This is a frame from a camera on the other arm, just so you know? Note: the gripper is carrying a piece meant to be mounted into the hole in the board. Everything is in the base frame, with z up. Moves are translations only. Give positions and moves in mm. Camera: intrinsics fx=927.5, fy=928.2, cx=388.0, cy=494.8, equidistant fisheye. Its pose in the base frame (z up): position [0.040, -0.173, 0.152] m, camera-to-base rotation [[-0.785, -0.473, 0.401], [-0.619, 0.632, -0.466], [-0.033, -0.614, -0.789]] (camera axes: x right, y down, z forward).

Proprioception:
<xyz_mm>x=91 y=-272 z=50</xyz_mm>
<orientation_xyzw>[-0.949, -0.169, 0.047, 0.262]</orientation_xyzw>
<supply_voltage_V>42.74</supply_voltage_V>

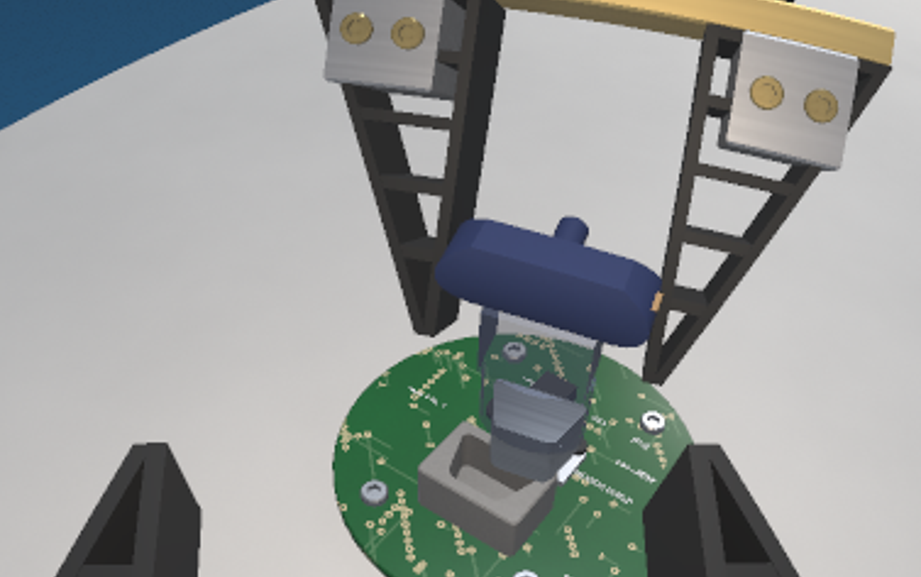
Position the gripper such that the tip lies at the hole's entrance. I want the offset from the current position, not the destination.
x=6 y=3 z=-6
